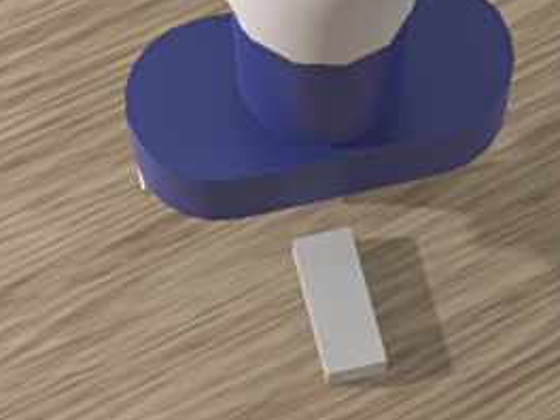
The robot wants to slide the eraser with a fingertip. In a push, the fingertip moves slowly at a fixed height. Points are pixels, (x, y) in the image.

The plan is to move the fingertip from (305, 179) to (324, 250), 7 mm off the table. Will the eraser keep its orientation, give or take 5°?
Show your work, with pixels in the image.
In the image, it goes mostly down.
The center of mass is at (338, 305).
The push's line passes through the center of mass.
Pushing down, through the center of mass, slides it with almost no turn.
Answer: Yes
